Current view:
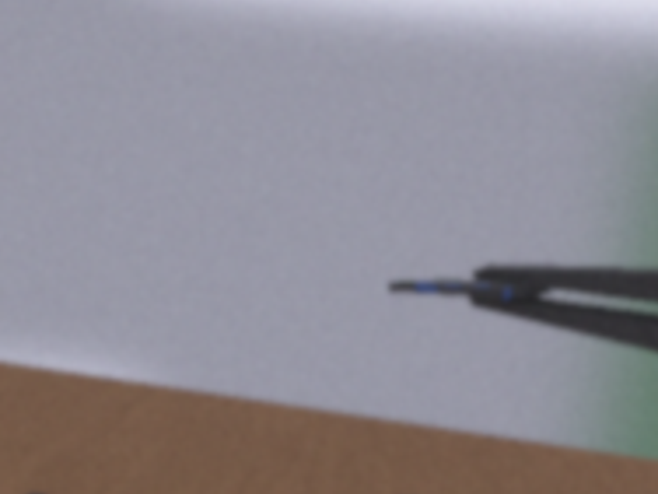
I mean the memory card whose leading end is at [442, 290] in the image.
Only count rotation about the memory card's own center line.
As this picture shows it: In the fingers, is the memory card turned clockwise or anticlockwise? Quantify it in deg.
Anticlockwise, 5°
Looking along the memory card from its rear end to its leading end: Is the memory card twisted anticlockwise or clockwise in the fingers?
Clockwise
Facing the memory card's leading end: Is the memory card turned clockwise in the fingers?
No
